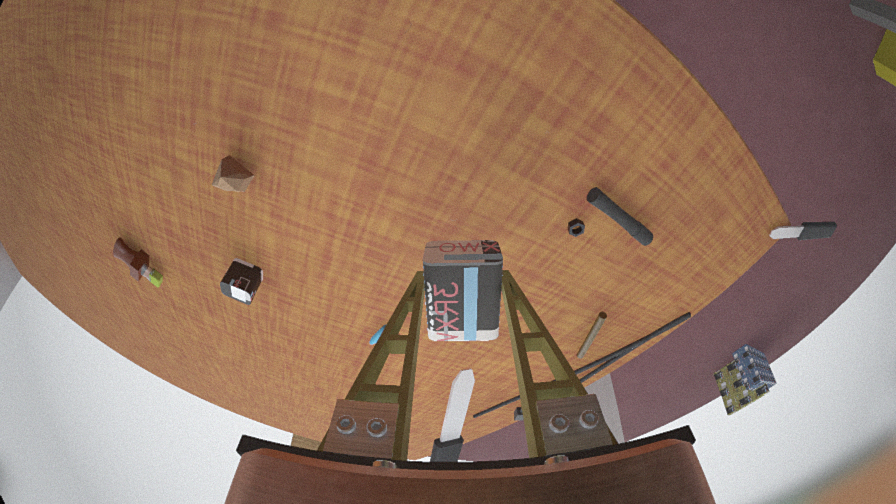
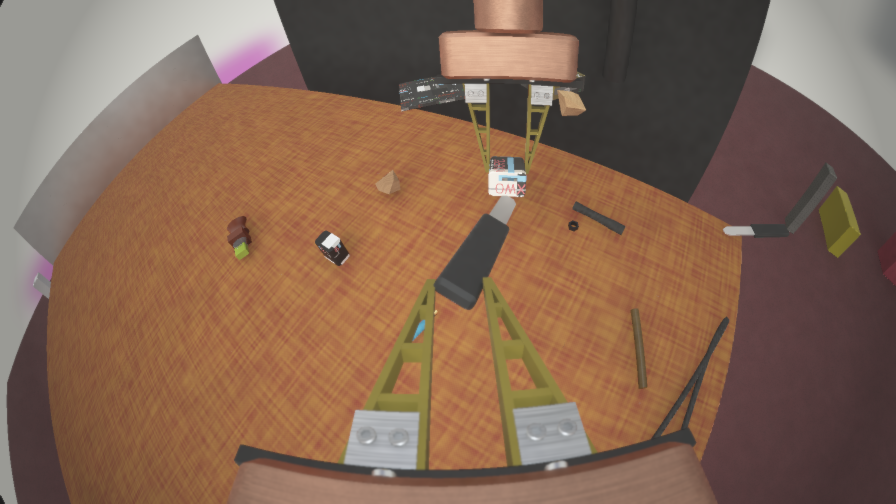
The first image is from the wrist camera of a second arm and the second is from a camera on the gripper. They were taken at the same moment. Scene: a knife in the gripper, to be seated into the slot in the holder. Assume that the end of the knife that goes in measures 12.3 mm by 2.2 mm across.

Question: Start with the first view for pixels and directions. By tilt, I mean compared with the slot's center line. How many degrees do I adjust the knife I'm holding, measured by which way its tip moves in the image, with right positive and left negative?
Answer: -10°

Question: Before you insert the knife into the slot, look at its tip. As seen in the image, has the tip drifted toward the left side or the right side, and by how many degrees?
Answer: The right side, 10 degrees

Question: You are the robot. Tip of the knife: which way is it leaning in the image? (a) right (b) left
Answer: a

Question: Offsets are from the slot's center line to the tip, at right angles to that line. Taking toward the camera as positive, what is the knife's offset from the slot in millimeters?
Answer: -4 mm

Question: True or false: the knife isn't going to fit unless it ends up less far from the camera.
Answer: True

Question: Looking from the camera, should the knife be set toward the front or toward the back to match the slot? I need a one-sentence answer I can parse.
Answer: It should be set toward the front.

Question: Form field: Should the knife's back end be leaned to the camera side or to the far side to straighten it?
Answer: The back end should be leaned 10° to the far side.

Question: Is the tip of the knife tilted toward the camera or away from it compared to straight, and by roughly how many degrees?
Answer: Away from the camera, 10°

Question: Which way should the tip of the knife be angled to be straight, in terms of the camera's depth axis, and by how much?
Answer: Toward the camera, 10°
